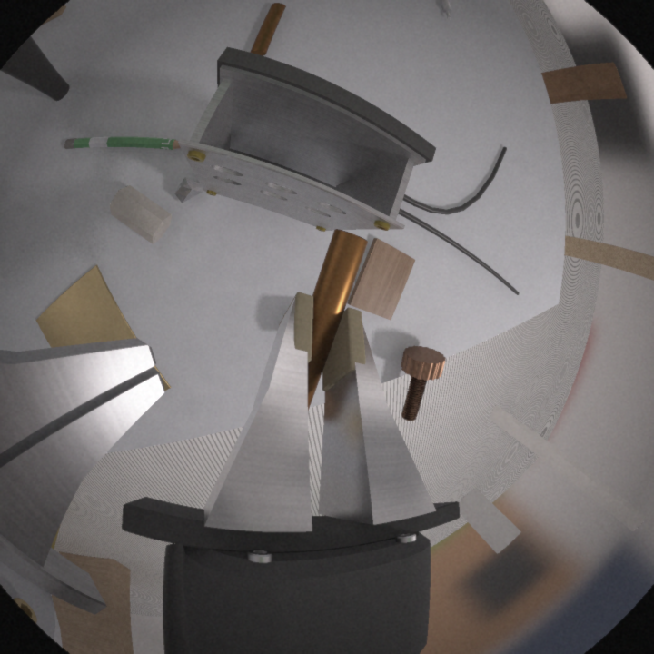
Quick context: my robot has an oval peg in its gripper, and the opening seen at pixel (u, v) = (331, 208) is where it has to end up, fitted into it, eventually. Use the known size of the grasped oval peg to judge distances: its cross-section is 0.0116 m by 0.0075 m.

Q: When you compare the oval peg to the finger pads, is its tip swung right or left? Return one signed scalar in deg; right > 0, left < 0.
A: -1
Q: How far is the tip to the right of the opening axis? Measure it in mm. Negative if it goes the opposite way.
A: +9.5
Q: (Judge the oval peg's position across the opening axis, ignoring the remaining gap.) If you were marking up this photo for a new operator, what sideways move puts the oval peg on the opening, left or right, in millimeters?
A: Left, 9.5 mm
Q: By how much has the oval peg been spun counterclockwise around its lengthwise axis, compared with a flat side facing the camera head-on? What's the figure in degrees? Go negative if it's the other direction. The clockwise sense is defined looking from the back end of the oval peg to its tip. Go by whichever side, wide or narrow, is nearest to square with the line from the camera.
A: -20
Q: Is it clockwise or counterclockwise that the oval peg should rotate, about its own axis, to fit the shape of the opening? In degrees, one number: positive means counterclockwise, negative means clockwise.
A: -5
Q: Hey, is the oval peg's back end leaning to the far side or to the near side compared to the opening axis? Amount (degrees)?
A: far side, 1 degree
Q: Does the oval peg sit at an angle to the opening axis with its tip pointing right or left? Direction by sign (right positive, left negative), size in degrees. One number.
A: 0
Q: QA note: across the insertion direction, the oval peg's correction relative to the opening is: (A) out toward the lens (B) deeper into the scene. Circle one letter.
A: B
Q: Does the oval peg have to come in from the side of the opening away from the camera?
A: No
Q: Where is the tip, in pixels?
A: [351, 235]
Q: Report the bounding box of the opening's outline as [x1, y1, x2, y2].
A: [316, 201, 346, 214]
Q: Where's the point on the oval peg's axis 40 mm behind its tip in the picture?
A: [312, 351]
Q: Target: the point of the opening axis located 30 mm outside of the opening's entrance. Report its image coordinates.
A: [304, 284]
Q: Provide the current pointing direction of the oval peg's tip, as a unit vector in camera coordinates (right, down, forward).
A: [0.32, -0.92, -0.22]
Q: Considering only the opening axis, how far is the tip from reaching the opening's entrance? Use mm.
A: 9.2 mm
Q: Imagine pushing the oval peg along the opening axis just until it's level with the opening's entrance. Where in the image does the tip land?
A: [361, 208]
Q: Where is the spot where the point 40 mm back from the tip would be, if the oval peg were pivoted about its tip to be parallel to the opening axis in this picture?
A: [311, 351]
